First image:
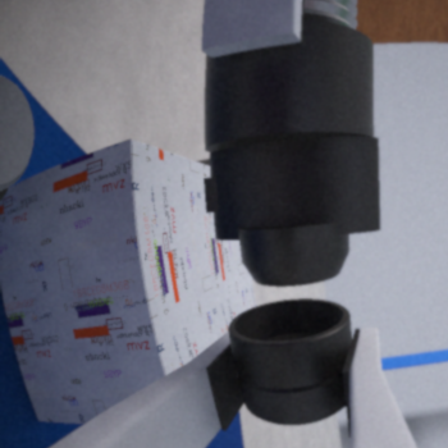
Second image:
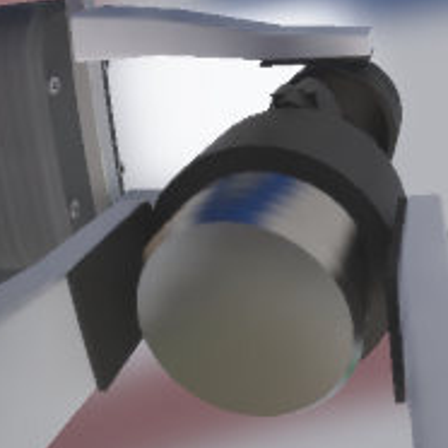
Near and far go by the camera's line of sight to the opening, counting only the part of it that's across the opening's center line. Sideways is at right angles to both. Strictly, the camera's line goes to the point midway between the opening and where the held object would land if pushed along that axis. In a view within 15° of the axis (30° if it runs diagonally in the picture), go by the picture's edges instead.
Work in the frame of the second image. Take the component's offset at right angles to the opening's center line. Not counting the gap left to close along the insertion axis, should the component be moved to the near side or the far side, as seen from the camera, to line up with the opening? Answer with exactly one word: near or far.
near

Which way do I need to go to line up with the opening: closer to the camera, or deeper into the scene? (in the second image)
Closer to the camera.

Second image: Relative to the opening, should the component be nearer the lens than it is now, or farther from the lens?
Nearer

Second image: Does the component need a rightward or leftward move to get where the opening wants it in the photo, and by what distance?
Leftward, 2.6 mm

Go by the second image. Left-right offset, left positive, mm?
-2.6 mm

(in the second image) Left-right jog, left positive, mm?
2.6 mm
